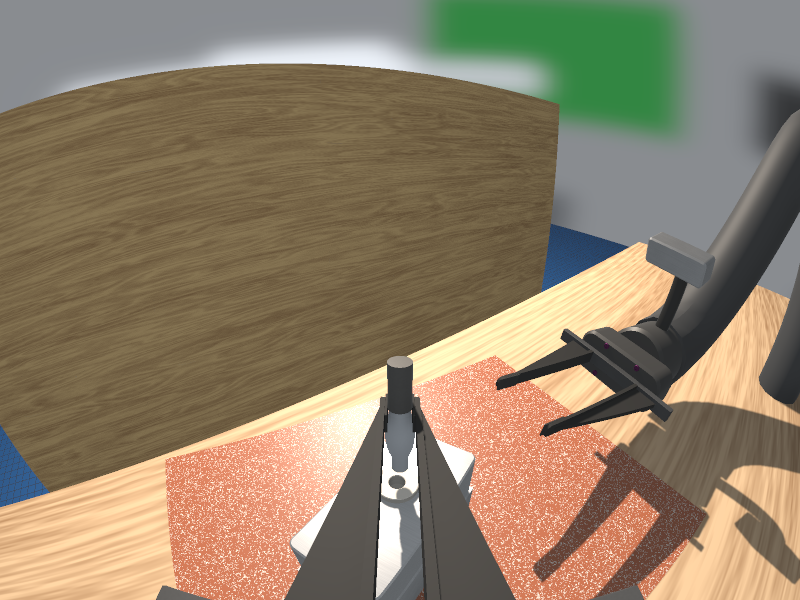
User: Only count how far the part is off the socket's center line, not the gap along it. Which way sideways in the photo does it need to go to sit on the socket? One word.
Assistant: left
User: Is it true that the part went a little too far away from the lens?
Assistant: Yes
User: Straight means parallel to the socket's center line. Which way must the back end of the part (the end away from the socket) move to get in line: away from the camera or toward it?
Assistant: Toward it
